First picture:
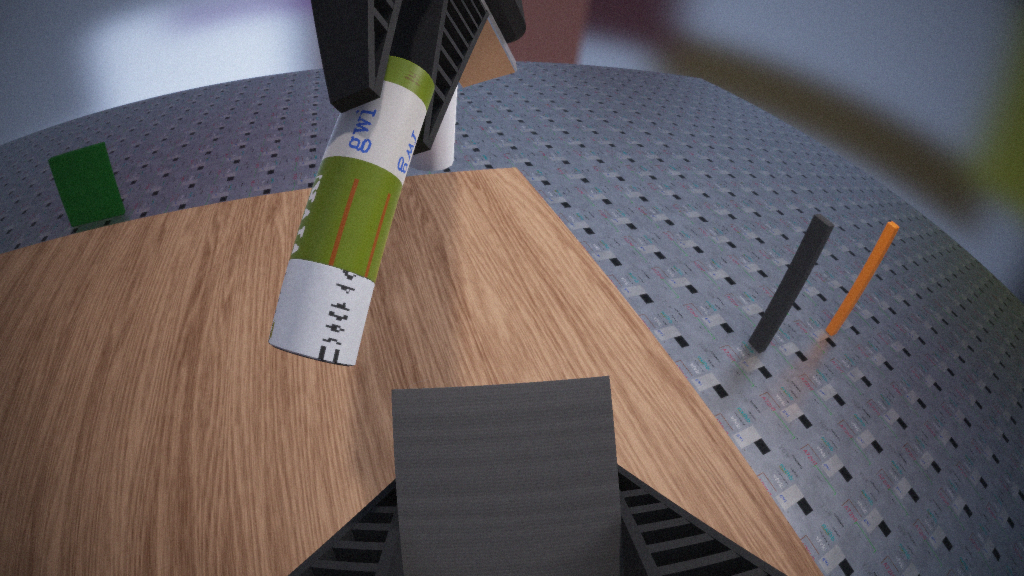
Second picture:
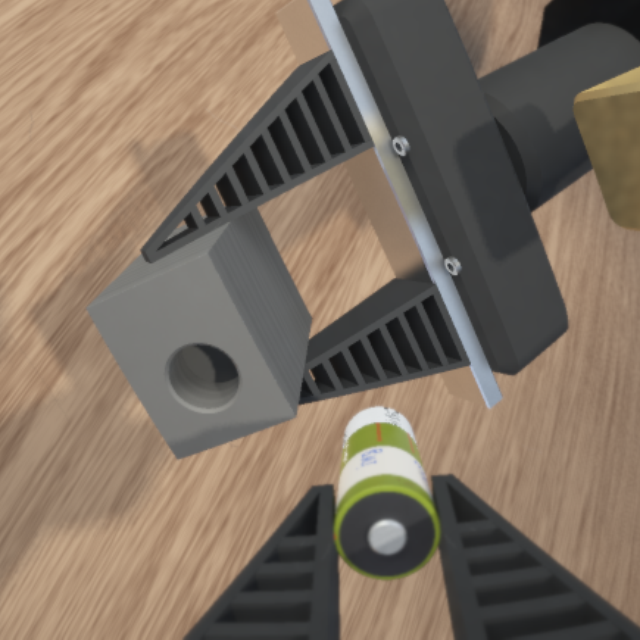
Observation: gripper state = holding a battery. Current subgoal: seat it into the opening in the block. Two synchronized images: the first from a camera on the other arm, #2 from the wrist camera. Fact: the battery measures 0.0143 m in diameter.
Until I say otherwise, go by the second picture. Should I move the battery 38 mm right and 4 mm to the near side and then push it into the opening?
Not yet. That move goes the wrong way. Swing the battery's back end 3.8° right and 17.0° to the far side, pivoting on its tip. Shift the battery 38 mm left and 4 mm to the near side. Then push it straight in.
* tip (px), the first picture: [311, 355]
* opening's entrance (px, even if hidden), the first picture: [482, 390]
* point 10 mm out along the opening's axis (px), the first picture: [479, 343]
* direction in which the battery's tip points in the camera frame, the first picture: [-0.21, 0.96, -0.17]
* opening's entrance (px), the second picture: [202, 379]
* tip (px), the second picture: [378, 440]
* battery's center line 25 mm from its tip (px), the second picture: [382, 478]
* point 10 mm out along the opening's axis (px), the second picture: [192, 402]
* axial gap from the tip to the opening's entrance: 4 mm
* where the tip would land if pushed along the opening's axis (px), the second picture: [378, 429]
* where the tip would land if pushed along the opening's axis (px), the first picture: [310, 383]
